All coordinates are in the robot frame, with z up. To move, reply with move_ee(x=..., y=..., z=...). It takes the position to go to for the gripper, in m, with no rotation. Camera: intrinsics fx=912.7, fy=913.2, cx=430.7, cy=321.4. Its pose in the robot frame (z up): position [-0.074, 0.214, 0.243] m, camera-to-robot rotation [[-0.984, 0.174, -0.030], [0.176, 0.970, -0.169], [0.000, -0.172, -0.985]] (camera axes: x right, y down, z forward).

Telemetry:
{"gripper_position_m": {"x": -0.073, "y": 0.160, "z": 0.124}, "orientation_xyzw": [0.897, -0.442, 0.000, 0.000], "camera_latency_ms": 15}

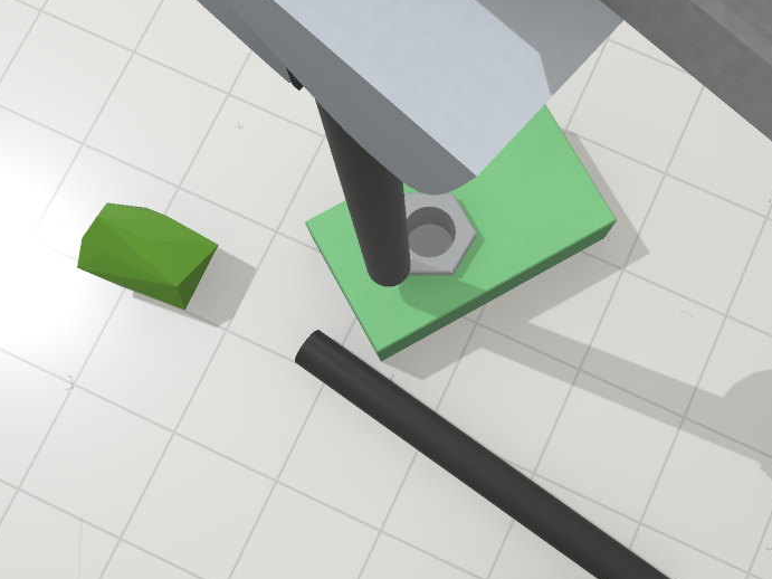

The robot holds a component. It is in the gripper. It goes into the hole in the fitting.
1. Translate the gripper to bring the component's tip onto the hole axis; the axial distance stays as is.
move_ee(x=-0.085, y=0.151, z=0.124)
